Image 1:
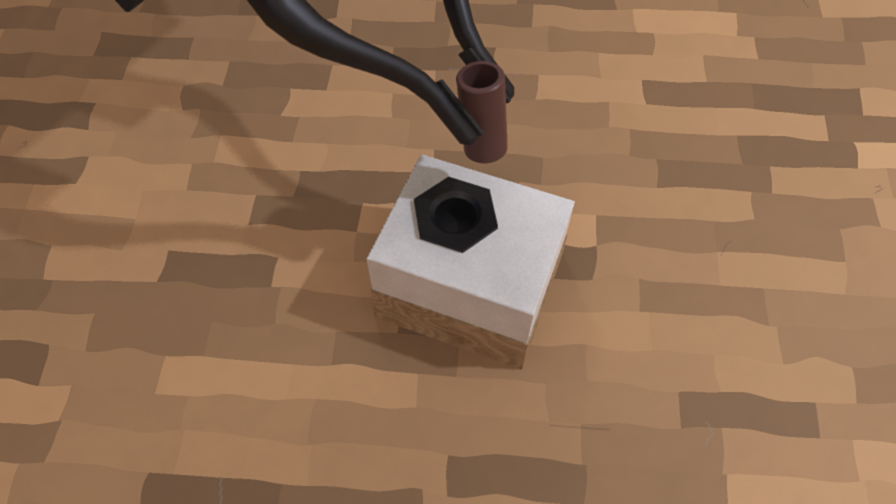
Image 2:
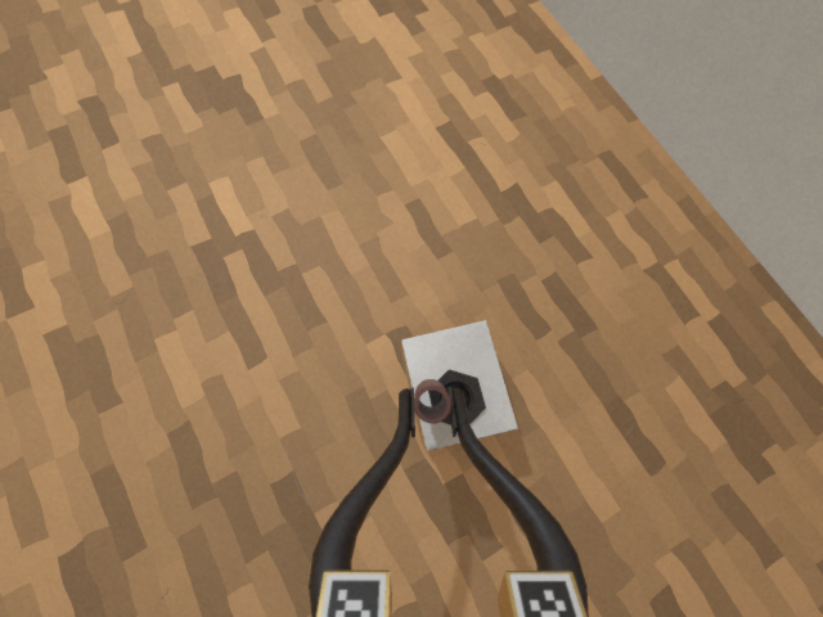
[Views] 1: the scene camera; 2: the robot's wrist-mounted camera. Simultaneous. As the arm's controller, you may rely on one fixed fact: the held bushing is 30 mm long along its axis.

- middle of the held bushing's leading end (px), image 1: [485, 147]
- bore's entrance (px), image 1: [455, 212]
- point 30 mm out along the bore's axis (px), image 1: [456, 157]
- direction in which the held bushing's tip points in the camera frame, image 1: [0.10, 0.60, 0.80]
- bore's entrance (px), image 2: [456, 398]
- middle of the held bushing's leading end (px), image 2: [430, 394]
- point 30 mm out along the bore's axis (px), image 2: [465, 398]
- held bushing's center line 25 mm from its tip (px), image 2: [432, 402]
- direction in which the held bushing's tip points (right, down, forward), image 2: [0.05, 0.11, 0.99]
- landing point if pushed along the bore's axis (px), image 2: [428, 395]
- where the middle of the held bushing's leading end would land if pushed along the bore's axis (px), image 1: [482, 186]
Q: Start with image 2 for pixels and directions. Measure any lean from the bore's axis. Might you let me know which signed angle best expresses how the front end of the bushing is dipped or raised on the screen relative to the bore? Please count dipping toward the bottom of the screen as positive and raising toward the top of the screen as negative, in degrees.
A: -7.7°
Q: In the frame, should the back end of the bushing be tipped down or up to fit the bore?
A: up
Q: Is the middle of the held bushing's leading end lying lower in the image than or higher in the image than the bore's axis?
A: higher
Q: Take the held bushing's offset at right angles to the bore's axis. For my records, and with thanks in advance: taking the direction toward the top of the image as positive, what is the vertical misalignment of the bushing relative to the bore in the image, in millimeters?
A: +2 mm
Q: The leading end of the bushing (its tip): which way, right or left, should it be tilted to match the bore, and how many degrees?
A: Left, 1.6°
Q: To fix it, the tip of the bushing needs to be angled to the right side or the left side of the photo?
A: It needs to be angled to the left side.
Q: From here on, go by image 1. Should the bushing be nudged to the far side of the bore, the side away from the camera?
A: No
